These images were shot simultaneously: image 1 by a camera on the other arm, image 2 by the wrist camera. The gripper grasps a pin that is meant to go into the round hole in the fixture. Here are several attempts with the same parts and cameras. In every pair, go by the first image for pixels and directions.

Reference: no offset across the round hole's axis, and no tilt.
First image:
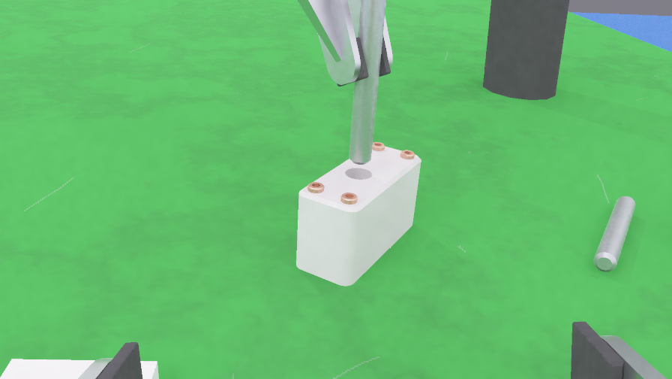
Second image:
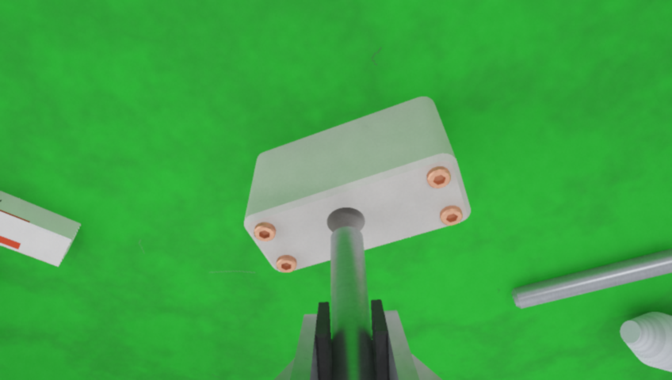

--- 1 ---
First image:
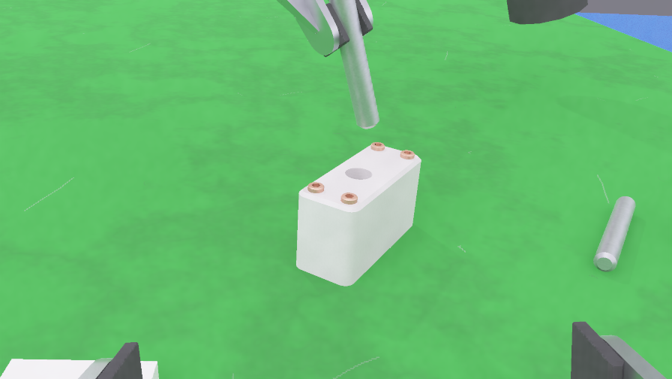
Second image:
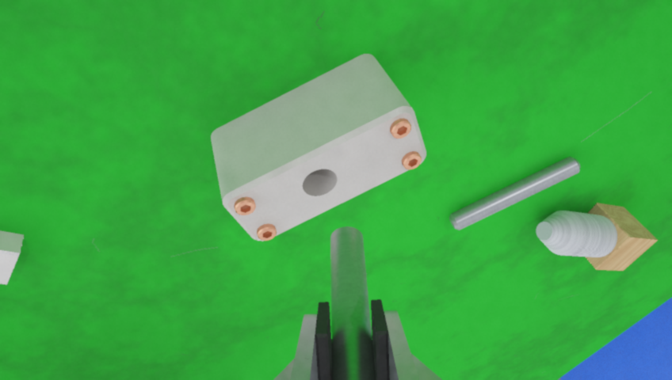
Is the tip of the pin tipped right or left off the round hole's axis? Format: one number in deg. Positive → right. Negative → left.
16
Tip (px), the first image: (368, 125)
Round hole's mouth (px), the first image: (358, 173)
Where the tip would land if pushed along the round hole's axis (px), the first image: (364, 173)
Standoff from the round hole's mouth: 19.9 mm

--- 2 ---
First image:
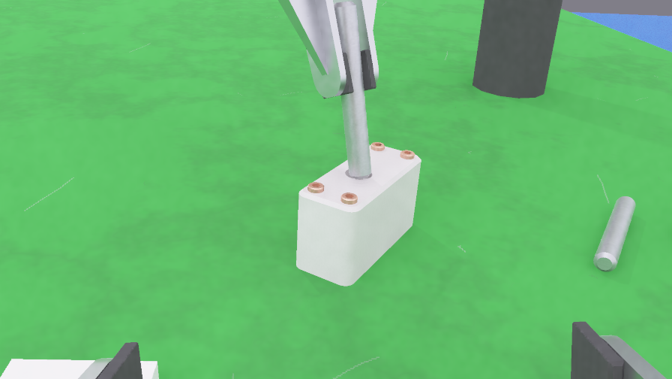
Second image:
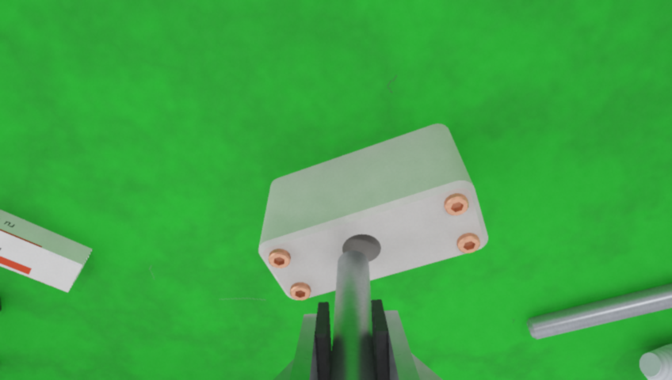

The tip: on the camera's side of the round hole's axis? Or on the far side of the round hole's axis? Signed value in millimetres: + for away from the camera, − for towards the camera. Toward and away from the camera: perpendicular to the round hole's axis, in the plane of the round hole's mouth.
-4.4

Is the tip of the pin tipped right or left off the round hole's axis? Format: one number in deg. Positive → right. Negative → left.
10
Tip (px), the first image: (360, 176)
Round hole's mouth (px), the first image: (358, 173)
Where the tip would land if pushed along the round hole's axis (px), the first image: (360, 178)
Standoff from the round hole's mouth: 0.8 mm
